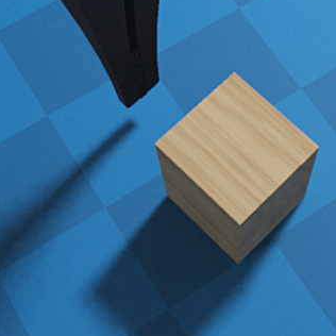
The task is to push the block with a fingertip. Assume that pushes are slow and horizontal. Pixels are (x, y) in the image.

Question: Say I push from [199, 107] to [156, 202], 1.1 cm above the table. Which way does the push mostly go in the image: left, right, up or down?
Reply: down

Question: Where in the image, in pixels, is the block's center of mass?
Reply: [236, 173]

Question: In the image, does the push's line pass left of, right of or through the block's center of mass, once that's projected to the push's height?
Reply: Left of it

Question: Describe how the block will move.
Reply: It slides, and turns counterclockwise by about 15° (seen from above).
